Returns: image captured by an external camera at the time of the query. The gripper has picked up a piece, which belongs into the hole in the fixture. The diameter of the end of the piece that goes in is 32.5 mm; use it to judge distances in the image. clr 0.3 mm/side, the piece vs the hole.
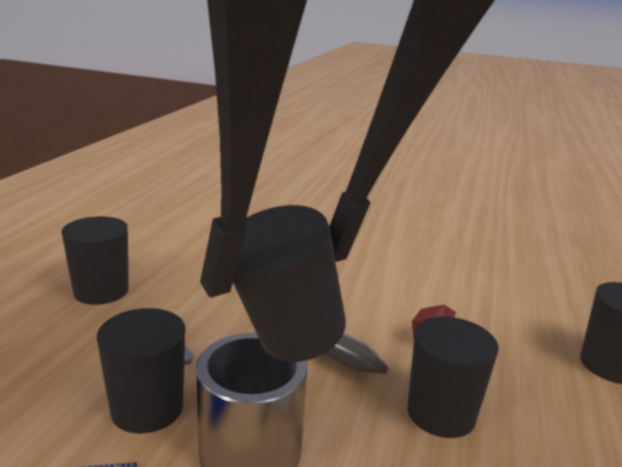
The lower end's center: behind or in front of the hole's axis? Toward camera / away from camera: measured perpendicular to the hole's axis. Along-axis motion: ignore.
In front

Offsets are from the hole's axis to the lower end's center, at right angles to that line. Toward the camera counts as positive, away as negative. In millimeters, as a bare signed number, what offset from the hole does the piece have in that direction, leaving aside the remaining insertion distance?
7

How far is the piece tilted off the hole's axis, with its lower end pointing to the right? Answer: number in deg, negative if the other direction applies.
16.4

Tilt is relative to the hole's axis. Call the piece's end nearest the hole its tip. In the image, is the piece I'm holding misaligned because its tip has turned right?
Yes

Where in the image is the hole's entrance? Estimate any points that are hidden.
(252, 364)

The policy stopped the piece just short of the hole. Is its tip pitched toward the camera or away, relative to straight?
Its tip is pitched away from the camera.

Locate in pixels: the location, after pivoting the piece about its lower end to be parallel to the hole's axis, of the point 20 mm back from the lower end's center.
(306, 277)

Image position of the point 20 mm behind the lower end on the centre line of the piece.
(289, 284)

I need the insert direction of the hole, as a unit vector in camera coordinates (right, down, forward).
[-0.06, 0.91, 0.41]

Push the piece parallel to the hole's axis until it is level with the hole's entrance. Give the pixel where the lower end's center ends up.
(299, 378)

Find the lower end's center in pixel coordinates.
(302, 328)

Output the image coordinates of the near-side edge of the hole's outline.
(249, 394)

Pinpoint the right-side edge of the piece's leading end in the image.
(345, 320)

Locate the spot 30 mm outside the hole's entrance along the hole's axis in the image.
(254, 294)

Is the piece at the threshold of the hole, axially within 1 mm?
No

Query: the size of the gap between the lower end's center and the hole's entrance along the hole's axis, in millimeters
22 mm

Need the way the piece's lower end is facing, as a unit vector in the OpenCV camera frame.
[0.22, 0.80, 0.56]

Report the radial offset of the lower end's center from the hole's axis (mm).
19 mm
